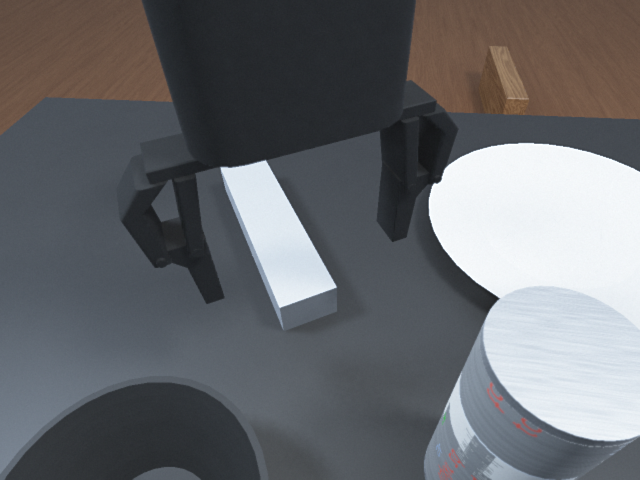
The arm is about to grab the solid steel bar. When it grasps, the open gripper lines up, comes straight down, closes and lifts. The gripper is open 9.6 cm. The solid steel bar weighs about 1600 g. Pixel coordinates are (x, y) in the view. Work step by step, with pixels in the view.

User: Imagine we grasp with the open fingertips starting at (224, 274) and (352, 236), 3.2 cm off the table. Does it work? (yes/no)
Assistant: Way in: clear.
Between the pads: nothing. They close 0.4 cm short of it.
Answer: no
